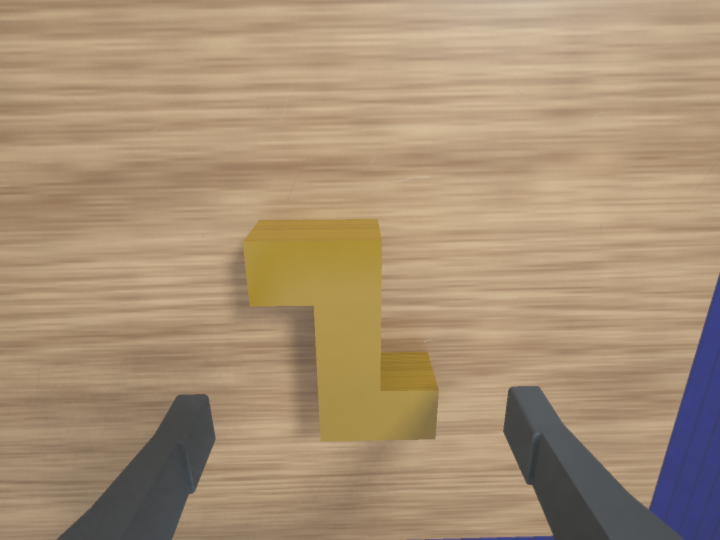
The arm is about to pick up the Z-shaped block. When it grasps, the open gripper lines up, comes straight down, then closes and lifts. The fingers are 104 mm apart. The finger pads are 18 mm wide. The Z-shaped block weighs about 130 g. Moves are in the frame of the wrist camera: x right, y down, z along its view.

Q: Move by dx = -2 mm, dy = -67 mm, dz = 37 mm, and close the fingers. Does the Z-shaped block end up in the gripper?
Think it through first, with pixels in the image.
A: Open fingertips: (237, 236) and (474, 231)
Their height above the table: 15 mm
Way in: clear.
The fingers overlap it by 18 mm from their tips.
Width at the pads: 56 mm
Once gripped, the pads press on it about 5° from head-on.
Weight: about 130 g
Center of mass: (348, 331), 49 mm horizontally from the middle of where it's gripped
The pads can hold that.
Answer: Yes
